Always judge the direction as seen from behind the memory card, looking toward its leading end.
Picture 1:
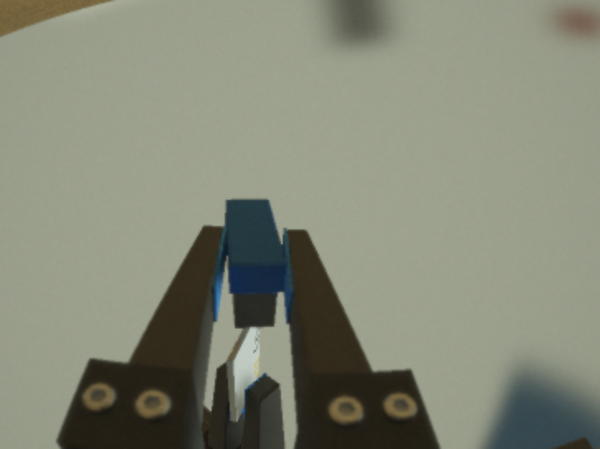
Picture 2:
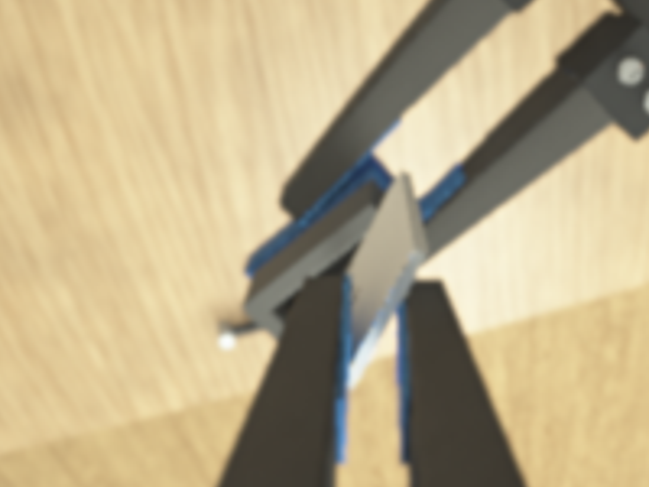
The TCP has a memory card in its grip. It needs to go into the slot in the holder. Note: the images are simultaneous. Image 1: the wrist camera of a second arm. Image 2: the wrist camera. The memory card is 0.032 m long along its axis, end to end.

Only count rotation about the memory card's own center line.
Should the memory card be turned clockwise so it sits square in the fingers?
no
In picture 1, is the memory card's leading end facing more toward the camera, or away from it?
toward
